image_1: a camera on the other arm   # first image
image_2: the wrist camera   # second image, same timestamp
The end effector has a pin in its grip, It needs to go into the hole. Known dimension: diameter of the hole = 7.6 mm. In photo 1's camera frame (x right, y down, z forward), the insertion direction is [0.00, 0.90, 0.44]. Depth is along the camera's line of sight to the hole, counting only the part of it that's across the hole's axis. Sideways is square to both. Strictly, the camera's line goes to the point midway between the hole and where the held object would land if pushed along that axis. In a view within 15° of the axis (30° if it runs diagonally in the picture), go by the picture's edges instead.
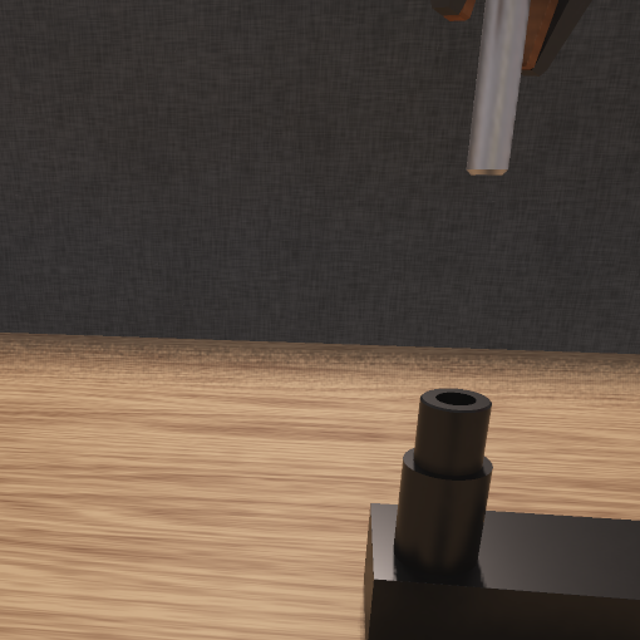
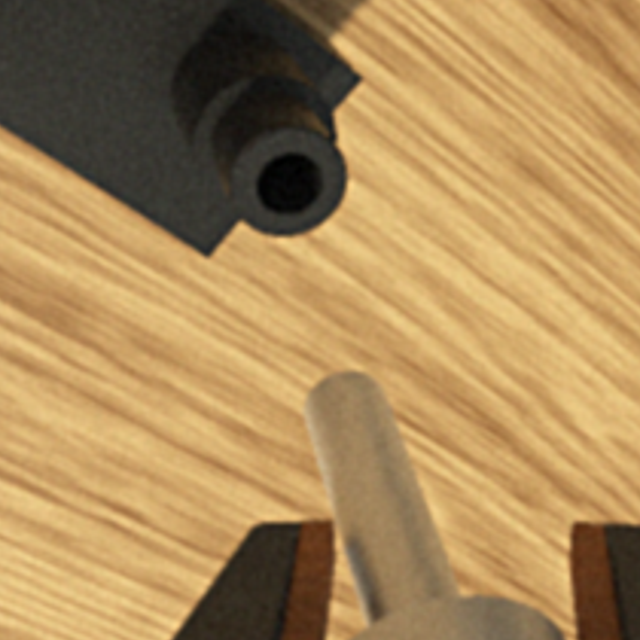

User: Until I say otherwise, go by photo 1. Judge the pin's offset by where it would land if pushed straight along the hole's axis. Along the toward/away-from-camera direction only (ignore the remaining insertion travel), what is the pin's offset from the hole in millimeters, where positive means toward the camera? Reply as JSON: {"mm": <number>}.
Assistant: {"mm": -5.2}
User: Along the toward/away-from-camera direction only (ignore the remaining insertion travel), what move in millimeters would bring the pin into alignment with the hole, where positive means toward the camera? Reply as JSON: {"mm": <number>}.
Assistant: {"mm": 5.2}
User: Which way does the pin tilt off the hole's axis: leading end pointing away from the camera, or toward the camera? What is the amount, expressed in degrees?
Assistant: Toward, 5°
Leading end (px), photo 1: [486, 174]
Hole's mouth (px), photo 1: [455, 398]
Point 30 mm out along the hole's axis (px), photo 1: [477, 236]
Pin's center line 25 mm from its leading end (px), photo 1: [506, 10]
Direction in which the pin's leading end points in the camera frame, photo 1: [-0.01, 0.93, 0.36]
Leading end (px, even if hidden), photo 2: [342, 399]
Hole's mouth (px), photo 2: [289, 184]
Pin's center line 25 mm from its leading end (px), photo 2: [412, 604]
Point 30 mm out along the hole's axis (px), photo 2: [360, 306]
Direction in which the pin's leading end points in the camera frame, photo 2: [-0.21, -0.70, 0.68]
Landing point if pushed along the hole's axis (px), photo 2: [253, 215]
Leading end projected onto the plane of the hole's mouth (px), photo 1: [457, 390]
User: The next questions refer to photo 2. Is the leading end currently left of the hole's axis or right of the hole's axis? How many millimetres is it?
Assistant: Left, 5.1 mm
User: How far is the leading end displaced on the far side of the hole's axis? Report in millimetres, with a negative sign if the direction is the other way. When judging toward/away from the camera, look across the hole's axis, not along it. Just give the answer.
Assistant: 1.3
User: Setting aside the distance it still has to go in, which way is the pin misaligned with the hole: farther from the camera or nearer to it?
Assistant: Farther
